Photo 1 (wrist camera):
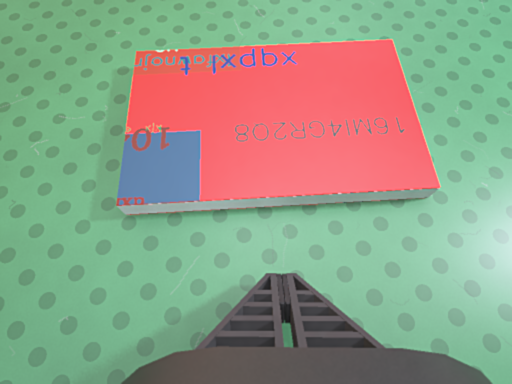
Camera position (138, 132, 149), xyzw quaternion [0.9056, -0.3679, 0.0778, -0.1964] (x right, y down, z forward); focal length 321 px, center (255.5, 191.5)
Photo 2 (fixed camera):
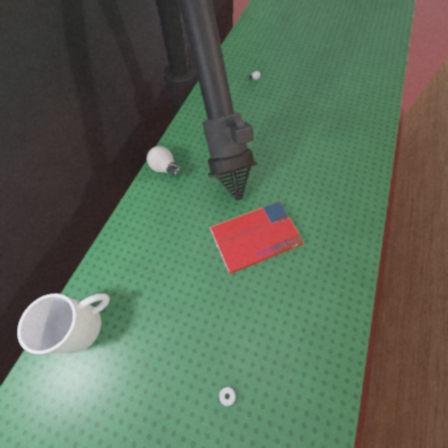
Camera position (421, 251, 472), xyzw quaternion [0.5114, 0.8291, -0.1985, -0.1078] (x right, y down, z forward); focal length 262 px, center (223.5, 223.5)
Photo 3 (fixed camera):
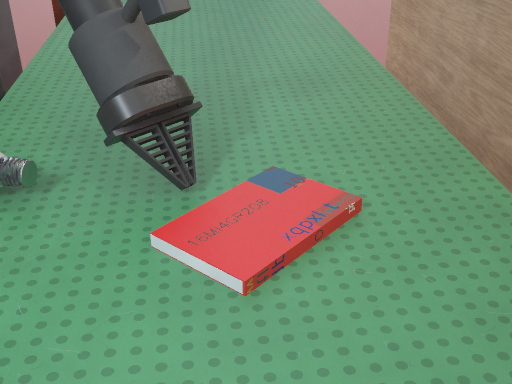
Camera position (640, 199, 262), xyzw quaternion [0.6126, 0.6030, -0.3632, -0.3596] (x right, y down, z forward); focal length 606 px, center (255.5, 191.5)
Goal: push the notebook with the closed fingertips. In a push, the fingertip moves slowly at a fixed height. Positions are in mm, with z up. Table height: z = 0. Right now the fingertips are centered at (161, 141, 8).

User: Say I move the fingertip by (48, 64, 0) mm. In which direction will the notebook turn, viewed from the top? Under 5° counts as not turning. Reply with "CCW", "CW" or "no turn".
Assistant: CW
